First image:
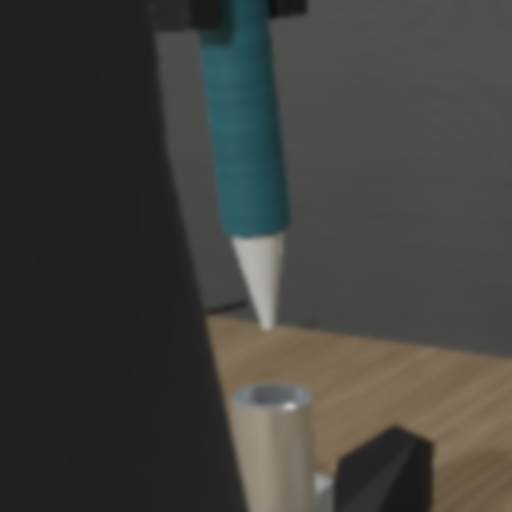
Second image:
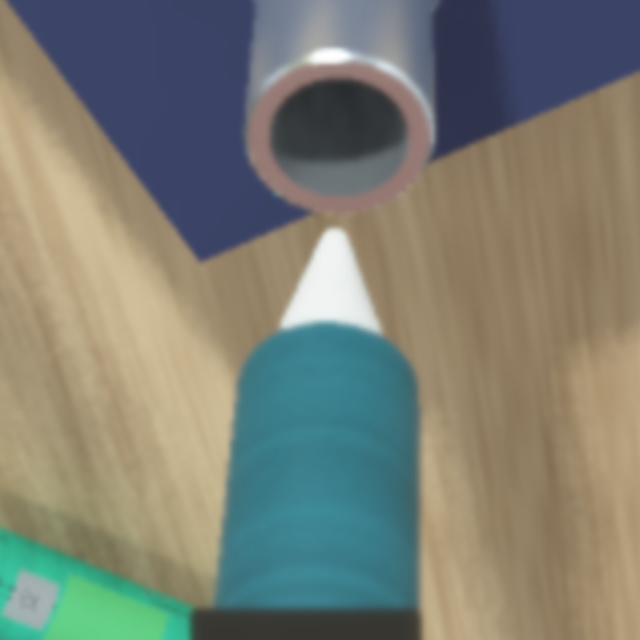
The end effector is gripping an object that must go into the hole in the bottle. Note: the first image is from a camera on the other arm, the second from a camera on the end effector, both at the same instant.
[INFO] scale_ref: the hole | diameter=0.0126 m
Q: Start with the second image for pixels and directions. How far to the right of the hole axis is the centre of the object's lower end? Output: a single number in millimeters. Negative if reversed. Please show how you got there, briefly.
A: Tip at (334, 240), hole at (339, 138)
Gap along the axis ≈ 14.6 mm
Pushed straight in, it lands at (339, 138)
Its miss has a component of 0.0 px right
Scale that way ≈ 11.19 px/mm
Offset = 0.0 / 11.19 = 0.0 mm
Final answer: 0.0
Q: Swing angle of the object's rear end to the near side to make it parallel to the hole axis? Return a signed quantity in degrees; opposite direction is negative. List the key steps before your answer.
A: If it were straight, the object would be seen about 38° from end-on
It's seen about 32° from end-on
Its rear end leans 38 - 32 = 6° to the near side, so its tip points to the far side
Final answer: -6
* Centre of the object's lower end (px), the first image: (269, 328)
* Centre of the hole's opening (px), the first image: (271, 394)
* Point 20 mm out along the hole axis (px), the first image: (268, 303)
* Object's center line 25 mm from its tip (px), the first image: (255, 213)
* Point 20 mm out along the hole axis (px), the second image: (333, 280)
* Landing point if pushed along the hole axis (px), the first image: (271, 394)
